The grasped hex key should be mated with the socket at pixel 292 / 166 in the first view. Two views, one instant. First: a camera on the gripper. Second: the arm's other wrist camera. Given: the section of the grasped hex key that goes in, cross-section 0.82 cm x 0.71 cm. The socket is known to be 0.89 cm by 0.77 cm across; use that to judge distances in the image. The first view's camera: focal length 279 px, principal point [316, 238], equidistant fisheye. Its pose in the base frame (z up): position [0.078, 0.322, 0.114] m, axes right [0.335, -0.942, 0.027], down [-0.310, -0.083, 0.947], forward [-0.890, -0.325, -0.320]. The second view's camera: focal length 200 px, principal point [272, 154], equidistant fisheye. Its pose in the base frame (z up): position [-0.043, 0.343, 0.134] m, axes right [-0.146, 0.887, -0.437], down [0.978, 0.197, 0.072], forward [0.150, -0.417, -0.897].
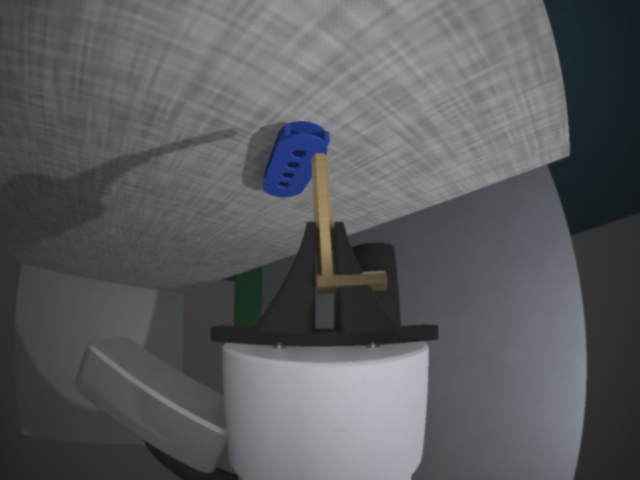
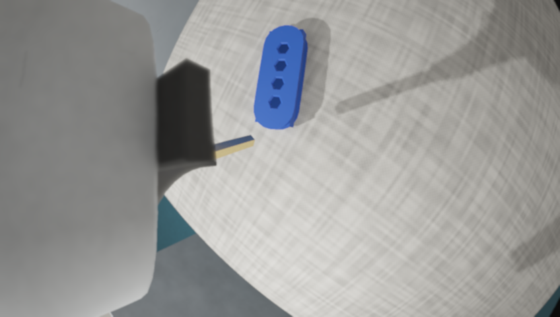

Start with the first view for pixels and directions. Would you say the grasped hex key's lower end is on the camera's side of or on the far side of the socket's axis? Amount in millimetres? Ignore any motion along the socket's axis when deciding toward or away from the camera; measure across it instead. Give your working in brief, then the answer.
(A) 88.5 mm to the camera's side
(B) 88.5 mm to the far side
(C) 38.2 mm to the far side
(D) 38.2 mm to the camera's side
The first view: leading end at [319, 157], socket at [292, 166]
The second view: leading end at [249, 140], socket at [277, 83]
Let g be the gap along the axis, d the offset away from the first view's camera, and s the offset to the right in the first view
s ≈ 15.2 mm
In the first view it looks -4.6 mm out along the axis: 0.83 g + 0.55 d - 0.03 s = -4.6
In the second view it looks 38.2 mm across the axis (down is positive): -0.73 d + 0.68 s = 38.2
Solving: g = 20.3 mm, d = -38.2 mm
Answer: D
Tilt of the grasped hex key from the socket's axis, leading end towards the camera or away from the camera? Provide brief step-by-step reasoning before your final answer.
Leading end at [319, 157]
50 mm back along its center line: [325, 247]
If it were straight, that would be at [323, 253]
The difference has a component of 4.7 px towards the camera
At about 0.67 px/mm, that's 4.7 / 0.67 = 7.0 mm
Its rear end leans asin(7.0 / 50) = 8° that way, so its leading end points away from the camera
Answer: away
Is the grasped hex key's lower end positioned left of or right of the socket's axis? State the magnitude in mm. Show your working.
Leading end at [319, 157], socket at [292, 166]
Gap along the axis ≈ 20.1 mm
Pushed straight in, it lands at [318, 127]
Its miss has a component of 25.4 px right
Scale that way ≈ 1.67 px/mm
Offset = 25.4 / 1.67 = 15.2 mm
Answer: right, 15.2 mm
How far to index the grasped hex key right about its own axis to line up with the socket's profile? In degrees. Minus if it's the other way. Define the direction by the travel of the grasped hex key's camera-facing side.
20
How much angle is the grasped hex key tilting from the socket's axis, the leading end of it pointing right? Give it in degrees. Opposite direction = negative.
-1
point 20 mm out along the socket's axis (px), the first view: [292, 192]
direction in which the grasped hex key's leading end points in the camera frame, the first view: [-0.04, -0.89, 0.45]
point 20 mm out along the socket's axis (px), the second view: [264, 75]
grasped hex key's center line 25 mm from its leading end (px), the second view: [224, 148]
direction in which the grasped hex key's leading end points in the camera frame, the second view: [0.43, -0.21, 0.88]
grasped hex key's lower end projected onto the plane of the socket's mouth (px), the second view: [265, 140]
